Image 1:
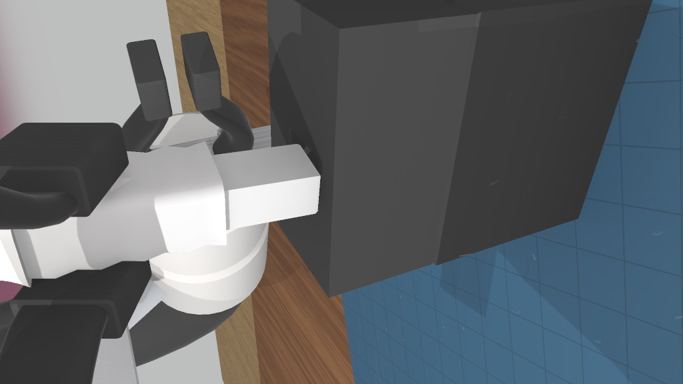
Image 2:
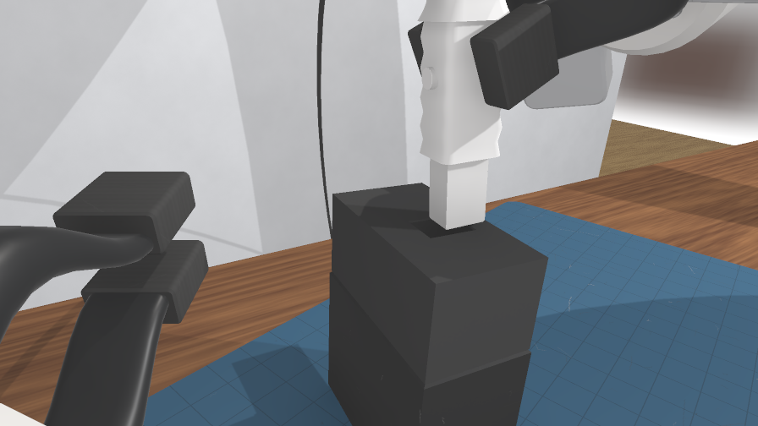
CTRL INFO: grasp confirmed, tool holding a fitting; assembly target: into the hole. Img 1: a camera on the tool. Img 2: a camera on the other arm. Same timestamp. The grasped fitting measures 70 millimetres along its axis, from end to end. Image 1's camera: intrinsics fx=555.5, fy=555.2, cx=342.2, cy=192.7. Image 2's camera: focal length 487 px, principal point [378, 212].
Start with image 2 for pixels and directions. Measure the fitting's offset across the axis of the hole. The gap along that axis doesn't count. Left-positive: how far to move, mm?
4 mm

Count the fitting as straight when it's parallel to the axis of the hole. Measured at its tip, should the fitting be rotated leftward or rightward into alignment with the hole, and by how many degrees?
Leftward, 4°

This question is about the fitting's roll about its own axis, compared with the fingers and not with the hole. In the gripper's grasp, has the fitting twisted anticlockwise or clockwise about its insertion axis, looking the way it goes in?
Clockwise

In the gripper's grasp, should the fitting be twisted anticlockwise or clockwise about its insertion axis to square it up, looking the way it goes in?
Anticlockwise

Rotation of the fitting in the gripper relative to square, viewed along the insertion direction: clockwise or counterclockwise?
Clockwise

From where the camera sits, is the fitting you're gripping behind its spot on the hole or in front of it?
Behind

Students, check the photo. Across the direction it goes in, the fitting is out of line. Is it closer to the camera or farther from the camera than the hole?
Farther

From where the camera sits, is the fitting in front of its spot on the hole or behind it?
behind

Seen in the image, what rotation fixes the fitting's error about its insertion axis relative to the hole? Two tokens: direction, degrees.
anticlockwise 3

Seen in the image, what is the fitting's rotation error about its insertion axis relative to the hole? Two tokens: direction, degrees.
clockwise 3

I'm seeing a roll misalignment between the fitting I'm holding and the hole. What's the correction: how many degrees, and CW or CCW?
3° CCW
